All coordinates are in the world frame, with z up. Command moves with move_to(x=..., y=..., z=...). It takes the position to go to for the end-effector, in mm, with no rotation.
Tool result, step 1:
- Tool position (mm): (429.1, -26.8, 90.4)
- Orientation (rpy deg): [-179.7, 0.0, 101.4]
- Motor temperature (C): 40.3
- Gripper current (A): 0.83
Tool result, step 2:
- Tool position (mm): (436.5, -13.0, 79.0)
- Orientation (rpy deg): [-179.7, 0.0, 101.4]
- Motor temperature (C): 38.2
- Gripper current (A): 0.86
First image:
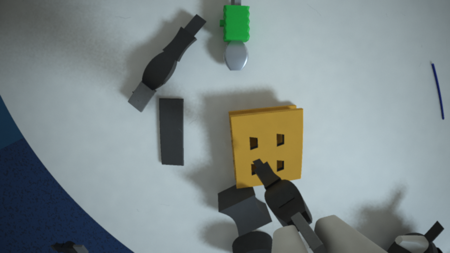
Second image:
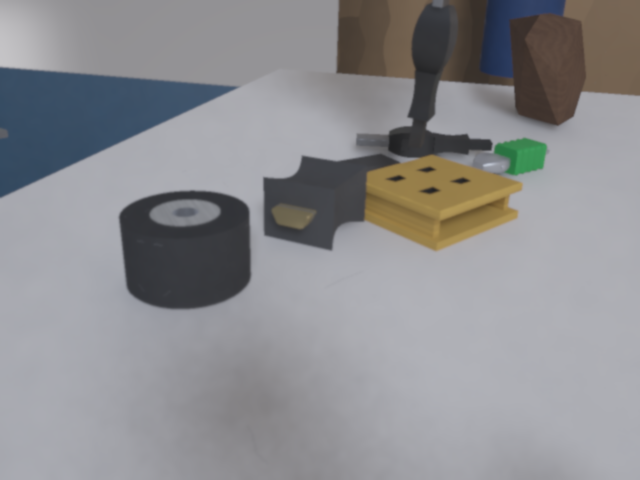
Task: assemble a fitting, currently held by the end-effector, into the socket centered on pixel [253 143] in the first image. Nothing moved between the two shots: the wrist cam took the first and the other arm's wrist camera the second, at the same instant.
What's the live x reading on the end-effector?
436.5 mm
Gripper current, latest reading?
0.86 A
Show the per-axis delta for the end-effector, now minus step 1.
(7.4, 13.8, -11.4)
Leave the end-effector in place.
move_to(x=436.5, y=-13.0, z=79.0)
